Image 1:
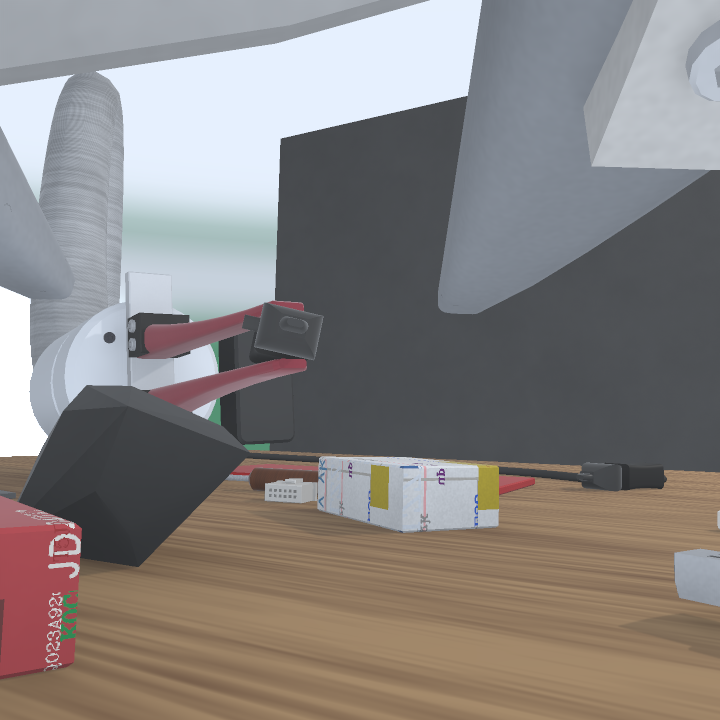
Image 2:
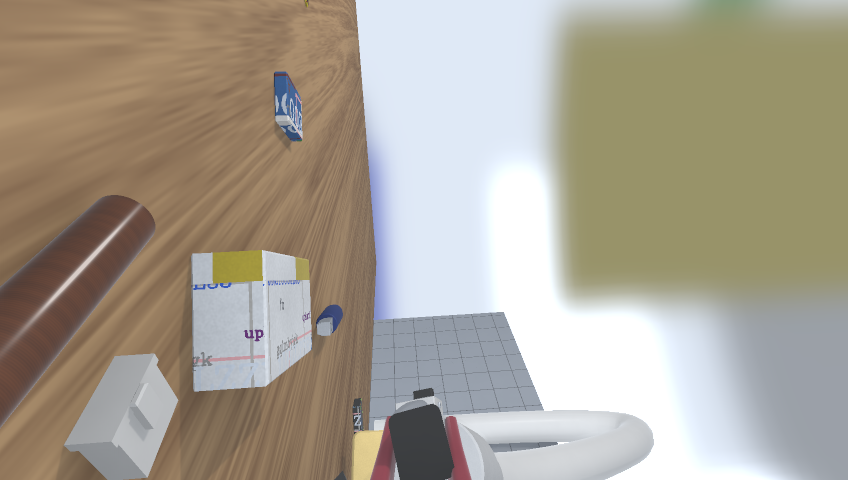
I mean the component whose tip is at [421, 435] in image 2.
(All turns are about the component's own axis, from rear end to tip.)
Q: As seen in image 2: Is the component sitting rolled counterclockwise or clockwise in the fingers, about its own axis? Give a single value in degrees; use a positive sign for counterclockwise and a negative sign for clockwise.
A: 14.5

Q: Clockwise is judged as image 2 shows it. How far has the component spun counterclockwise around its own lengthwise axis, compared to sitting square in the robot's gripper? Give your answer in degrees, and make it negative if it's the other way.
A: 14.5

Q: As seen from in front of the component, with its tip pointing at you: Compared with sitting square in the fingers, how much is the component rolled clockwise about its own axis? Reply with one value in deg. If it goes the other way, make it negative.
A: 14.5
